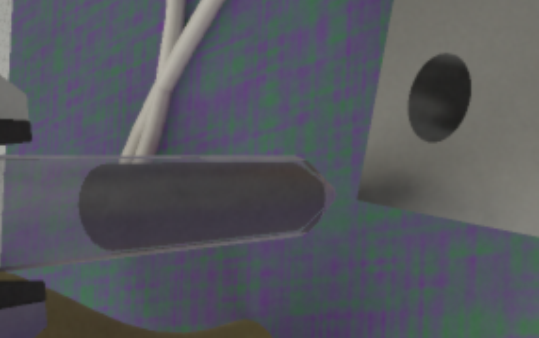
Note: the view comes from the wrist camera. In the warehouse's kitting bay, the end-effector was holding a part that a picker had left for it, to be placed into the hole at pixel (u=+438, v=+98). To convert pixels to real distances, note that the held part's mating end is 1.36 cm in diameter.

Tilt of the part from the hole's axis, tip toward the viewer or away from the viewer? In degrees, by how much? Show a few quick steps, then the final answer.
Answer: If it were straight, the part would be seen about 52° from end-on
It's seen about 31° from end-on
Its tail end leans 52 - 31 = 21° toward the viewer, so its tip points away from the viewer
So: Away, 21°

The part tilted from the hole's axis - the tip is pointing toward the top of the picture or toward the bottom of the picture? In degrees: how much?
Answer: Up, 5°

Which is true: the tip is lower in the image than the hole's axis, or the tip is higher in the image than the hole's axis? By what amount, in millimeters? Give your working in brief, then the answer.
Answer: Tip at [327, 194], hole at [438, 98]
Gap along the axis ≈ 0.8 mm
Pushed straight in, it lands at [331, 195]
Its miss has a component of 116.9 px toward the bottom of the picture
Scale that way ≈ 6.0 px/mm
Offset = 116.9 / 6.0 = 19.5 mm
So: Lower, 19.5 mm

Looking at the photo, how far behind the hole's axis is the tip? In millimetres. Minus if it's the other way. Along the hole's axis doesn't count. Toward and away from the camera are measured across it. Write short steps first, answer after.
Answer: Tip at [327, 194], hole at [438, 98]
Gap along the axis ≈ 0.8 mm
Pushed straight in, it lands at [331, 195]
Its miss has a component of 83.8 px away from the viewer
Scale that way ≈ 3.82 px/mm
Offset = 83.8 / 3.82 = 21.9 mm
So: 21.9

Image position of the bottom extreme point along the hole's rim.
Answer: [428, 142]

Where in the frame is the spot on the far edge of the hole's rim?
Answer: [409, 93]

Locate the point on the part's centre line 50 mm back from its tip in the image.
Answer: [141, 205]

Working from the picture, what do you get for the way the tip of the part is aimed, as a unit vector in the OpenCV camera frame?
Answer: [0.53, -0.13, 0.84]
